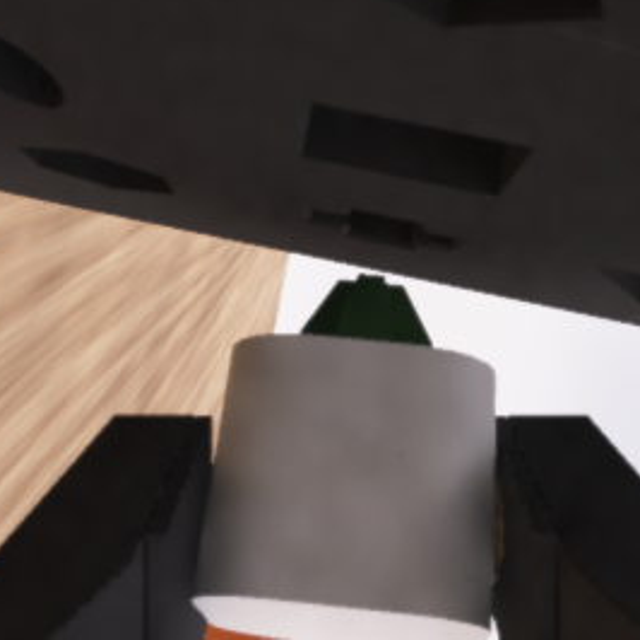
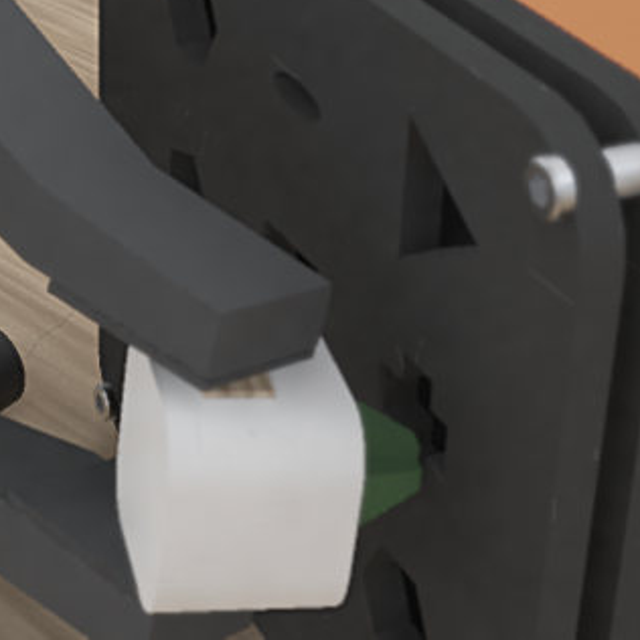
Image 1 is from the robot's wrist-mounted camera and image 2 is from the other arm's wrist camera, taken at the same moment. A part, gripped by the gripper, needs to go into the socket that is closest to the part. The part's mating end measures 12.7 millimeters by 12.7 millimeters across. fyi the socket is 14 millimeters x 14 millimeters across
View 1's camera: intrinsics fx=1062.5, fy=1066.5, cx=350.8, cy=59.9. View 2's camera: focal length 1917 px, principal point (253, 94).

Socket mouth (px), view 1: (382, 230)
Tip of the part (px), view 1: (370, 286)
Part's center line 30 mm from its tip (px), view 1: (340, 622)
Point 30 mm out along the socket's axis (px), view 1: (315, 573)
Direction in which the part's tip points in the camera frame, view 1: [0.09, -0.83, 0.56]
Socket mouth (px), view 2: (410, 419)
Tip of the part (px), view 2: (411, 464)
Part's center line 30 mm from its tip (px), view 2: (145, 468)
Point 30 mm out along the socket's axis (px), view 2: (173, 484)
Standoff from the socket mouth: 4.4 mm
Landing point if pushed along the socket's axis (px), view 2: (445, 454)
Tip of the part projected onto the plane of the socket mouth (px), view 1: (379, 243)

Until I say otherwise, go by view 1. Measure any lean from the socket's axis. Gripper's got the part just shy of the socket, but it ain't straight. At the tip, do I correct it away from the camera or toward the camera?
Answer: Toward

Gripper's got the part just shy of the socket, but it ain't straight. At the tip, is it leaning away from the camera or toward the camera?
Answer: Away

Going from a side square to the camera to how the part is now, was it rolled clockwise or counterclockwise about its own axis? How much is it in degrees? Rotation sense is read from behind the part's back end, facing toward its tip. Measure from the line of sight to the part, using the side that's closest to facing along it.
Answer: Counterclockwise, 1°

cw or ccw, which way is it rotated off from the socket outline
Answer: ccw

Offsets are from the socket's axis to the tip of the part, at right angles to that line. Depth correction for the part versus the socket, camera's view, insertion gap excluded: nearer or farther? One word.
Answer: nearer

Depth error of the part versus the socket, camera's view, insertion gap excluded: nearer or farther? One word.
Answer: farther

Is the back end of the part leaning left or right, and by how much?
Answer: Right, 6°

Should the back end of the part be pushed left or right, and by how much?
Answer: Left, 6°
